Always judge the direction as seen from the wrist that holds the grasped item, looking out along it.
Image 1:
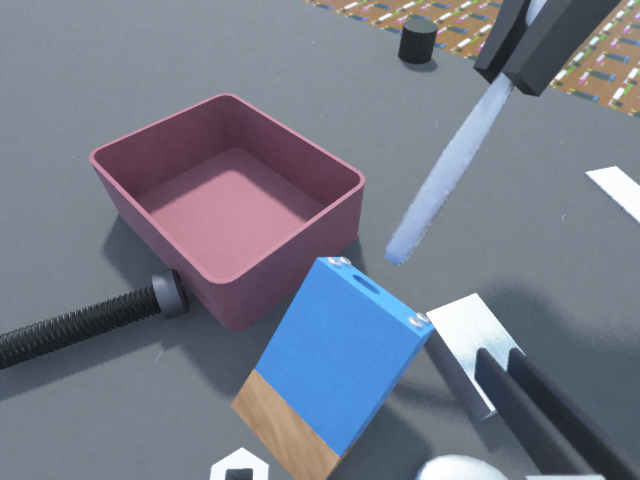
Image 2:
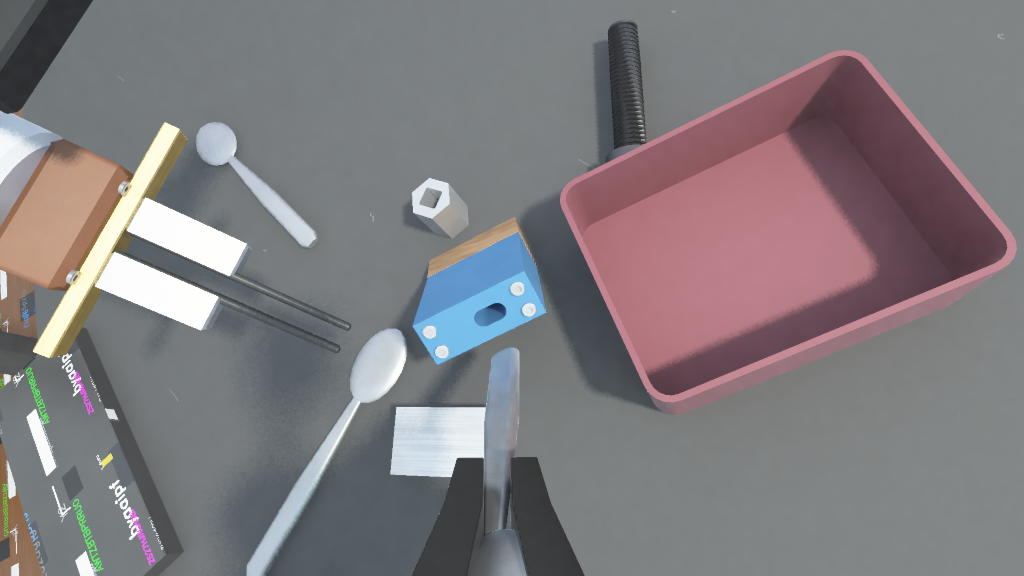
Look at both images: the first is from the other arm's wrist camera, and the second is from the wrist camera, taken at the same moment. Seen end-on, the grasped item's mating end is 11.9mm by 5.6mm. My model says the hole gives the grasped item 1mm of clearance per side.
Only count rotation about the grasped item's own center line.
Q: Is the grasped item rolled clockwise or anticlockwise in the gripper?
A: anticlockwise
